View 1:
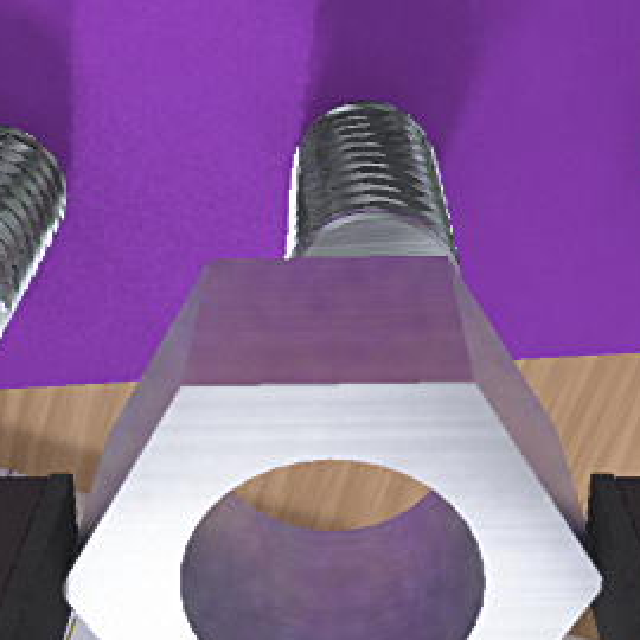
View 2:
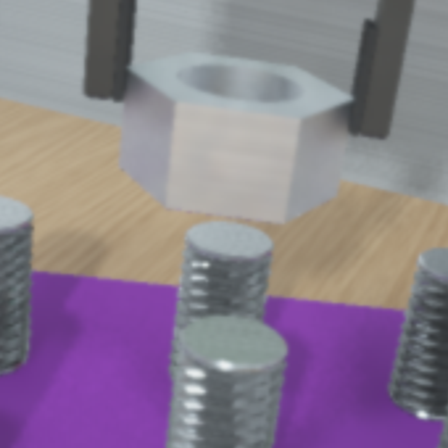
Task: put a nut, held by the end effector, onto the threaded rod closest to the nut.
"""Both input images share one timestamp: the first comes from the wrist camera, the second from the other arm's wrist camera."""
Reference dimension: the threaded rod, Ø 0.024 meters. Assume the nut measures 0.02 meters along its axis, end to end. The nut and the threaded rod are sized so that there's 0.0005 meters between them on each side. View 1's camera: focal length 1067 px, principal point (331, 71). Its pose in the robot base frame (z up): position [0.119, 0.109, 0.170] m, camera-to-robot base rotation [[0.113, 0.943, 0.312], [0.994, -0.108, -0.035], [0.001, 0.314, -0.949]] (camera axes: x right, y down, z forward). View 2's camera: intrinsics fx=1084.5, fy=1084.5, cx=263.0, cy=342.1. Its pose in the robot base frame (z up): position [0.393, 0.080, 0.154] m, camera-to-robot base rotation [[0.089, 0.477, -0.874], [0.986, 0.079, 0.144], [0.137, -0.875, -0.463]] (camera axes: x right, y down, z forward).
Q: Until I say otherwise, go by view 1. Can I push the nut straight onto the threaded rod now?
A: No. Shift the nut 0.0054 m right and 0.0043 m away from the camera. Then push it straight on.
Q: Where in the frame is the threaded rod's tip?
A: (374, 294)
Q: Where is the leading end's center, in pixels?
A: (331, 428)
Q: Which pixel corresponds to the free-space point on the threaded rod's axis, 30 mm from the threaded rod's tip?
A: (385, 442)
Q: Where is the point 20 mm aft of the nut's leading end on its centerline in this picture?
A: (332, 583)
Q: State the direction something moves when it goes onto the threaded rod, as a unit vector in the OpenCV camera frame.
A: [0.00, -0.31, 0.95]
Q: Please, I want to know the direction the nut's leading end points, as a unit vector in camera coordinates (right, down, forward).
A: [0.00, -0.31, 0.95]
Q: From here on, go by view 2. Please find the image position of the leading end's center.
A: (228, 182)
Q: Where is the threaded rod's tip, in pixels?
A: (234, 339)
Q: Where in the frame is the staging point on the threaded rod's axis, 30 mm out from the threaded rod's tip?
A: (252, 208)
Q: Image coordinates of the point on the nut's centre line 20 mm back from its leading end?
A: (241, 84)
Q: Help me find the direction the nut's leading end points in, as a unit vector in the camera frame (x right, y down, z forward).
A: [-0.14, 0.88, 0.46]
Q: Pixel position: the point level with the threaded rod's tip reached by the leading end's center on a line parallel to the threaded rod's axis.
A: (209, 327)
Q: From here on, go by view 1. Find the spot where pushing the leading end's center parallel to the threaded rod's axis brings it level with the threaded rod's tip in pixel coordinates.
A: (331, 266)
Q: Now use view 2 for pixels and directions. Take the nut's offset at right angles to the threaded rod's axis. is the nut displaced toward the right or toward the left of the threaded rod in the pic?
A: toward the left
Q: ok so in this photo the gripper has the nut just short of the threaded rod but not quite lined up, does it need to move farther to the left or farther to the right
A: farther to the right
